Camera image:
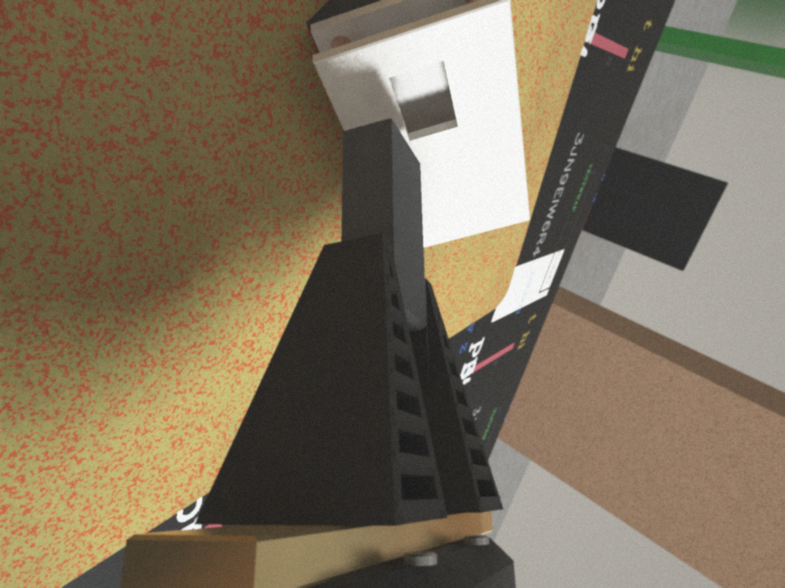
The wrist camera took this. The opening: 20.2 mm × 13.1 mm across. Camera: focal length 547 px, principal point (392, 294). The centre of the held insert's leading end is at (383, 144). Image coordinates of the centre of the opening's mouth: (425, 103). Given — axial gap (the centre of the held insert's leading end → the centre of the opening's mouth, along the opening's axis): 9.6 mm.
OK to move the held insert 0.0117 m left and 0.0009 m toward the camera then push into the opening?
Not yet. That move goes the wrong way. Swing the held insert's back end 8° right and 11° toward the camera, pivoting on its leading end. Roll it 8° clockwise, as seen from its back end. Shift the held insert 0.0117 m right and 0.0009 m toward the camera. Then push it straight in.
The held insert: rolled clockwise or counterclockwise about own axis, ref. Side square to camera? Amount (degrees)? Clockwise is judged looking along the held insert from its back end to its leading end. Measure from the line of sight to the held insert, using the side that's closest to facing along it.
Counterclockwise, 23°
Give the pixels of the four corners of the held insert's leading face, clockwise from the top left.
(350, 128), (388, 118), (414, 157), (379, 166)
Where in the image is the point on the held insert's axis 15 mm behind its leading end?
(384, 199)
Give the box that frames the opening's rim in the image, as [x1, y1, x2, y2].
[388, 60, 458, 141]
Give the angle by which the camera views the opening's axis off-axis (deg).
39°
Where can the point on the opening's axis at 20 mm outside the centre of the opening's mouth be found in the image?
(438, 161)
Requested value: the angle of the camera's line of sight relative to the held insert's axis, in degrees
55°
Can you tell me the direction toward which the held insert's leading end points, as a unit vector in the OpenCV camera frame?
[-0.01, -0.94, 0.34]
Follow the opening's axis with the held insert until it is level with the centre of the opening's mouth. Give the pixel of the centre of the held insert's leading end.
(379, 117)
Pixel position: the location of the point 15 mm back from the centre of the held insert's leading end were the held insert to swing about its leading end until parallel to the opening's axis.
(391, 190)
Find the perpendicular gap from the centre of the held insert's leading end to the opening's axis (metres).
0.0117 m
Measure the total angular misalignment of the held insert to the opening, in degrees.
14°
